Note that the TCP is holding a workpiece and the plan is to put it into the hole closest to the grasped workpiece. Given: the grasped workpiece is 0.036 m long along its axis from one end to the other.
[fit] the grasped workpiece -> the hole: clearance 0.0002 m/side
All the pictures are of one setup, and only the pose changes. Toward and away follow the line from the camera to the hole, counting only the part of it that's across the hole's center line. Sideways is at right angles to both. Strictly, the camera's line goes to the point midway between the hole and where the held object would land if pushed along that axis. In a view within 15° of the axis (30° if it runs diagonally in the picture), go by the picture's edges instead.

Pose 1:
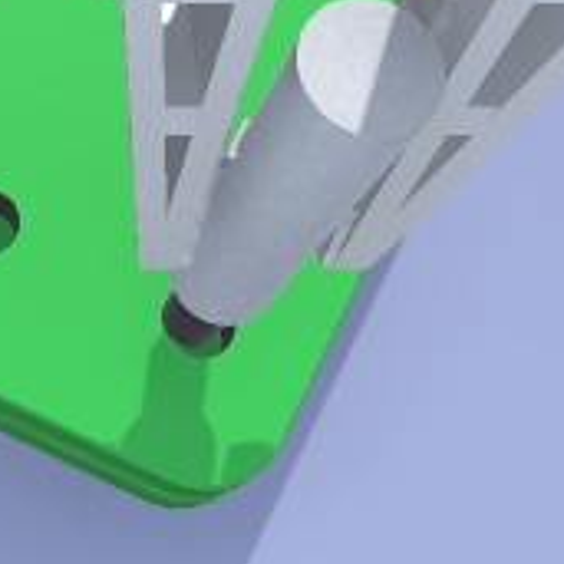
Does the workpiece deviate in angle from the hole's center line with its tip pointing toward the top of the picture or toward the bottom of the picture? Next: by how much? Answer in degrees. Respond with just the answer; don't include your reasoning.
down, 9°

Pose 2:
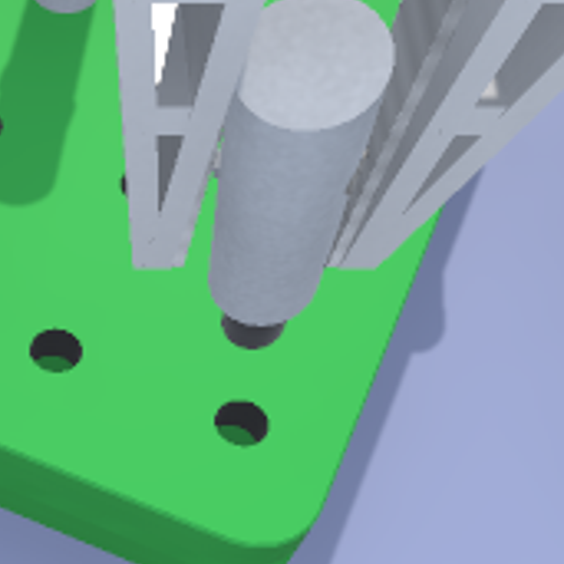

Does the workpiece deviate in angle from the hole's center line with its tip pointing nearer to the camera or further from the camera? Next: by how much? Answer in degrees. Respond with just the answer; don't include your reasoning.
further, 14°

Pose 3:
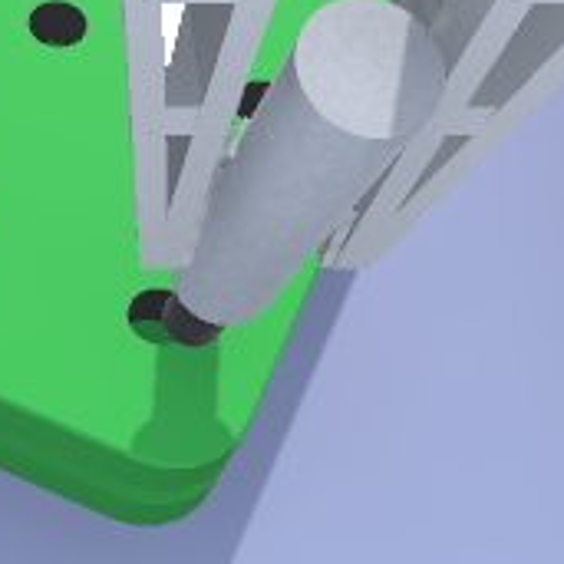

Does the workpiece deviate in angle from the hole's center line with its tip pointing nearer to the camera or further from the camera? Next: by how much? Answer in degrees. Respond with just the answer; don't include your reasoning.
further, 6°
